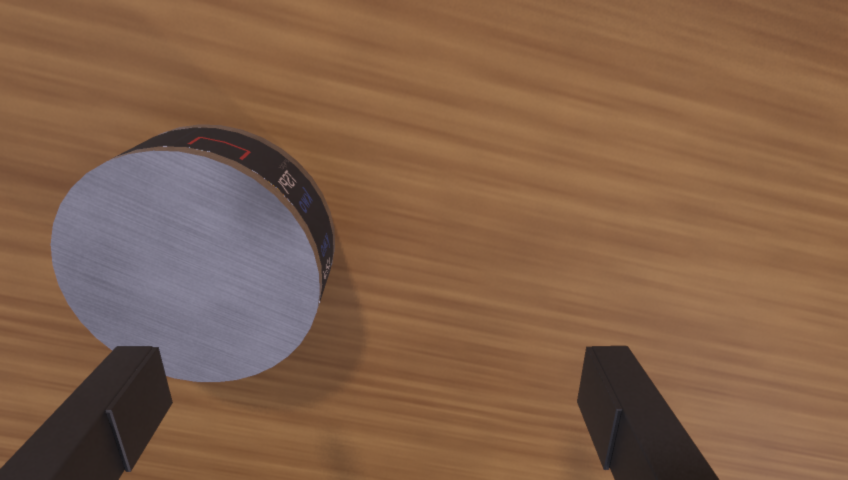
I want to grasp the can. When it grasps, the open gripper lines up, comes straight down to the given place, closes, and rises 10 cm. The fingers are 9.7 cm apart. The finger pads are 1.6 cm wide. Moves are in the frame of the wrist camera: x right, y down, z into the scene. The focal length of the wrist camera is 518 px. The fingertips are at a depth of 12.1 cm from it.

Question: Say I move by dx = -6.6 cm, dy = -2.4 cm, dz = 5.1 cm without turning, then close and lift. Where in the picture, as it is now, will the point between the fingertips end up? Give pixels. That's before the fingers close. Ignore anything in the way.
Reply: (191, 263)

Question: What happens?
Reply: It's held firmly, and lifts cleanly.
